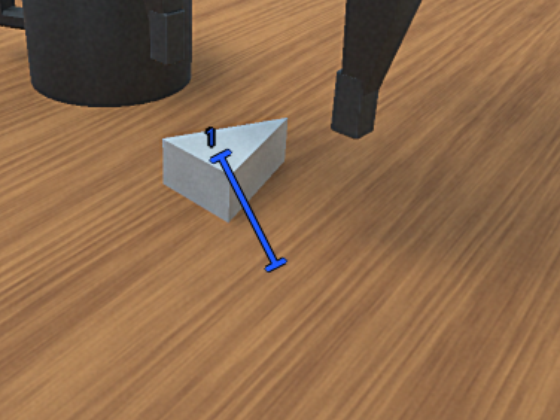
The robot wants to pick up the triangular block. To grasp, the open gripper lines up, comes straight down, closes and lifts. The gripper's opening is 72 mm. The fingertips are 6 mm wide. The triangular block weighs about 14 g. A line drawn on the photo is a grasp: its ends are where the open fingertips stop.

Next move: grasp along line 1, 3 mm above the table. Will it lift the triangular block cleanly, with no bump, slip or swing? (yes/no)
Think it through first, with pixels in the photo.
Open fingertips: [220, 156] and [275, 264]
Way in: clear.
The fingers overlap it by 16 mm from their tips.
Width at the pads: 25 mm
Once gripped, the pads press on it about 20° from head-on.
Weight: about 14 g
Center of mass: [227, 165], 3 mm horizontally from the middle of where it's gripped
The pads can hold that.
Answer: yes
